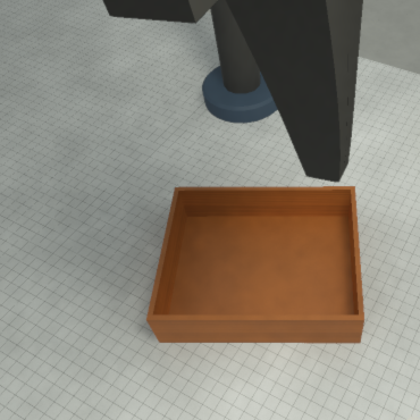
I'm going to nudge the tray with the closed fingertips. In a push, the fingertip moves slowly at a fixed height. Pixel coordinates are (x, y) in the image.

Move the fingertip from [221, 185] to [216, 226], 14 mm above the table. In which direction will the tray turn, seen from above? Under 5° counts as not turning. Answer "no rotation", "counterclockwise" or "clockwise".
counterclockwise
